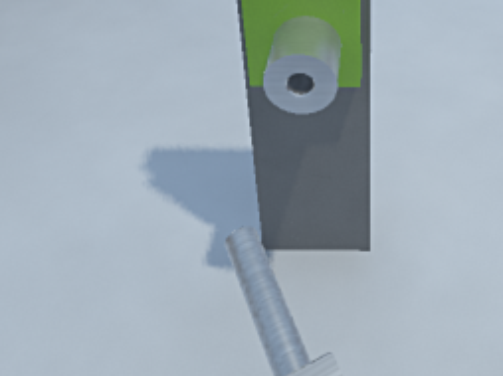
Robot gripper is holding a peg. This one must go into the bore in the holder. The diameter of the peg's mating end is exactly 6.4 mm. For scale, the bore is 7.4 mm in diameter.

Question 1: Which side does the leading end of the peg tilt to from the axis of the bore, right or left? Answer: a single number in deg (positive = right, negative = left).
-30
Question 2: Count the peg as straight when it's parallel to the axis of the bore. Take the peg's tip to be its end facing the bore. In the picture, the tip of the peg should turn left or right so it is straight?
right
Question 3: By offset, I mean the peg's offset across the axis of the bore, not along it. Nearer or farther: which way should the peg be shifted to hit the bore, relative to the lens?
Farther
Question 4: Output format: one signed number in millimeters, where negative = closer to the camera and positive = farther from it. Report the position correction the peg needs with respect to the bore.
6.3
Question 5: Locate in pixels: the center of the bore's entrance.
(300, 84)
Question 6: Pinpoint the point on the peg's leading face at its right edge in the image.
(255, 232)
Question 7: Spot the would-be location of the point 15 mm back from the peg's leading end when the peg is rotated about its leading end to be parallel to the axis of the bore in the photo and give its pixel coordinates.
(224, 308)
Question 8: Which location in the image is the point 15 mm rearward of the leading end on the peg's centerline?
(267, 305)
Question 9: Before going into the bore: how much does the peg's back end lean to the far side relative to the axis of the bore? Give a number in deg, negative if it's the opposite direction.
2
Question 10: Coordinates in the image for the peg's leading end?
(240, 236)
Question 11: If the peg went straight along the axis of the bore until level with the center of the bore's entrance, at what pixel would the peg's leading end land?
(279, 62)
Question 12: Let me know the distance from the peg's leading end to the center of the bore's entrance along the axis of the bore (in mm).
56.2
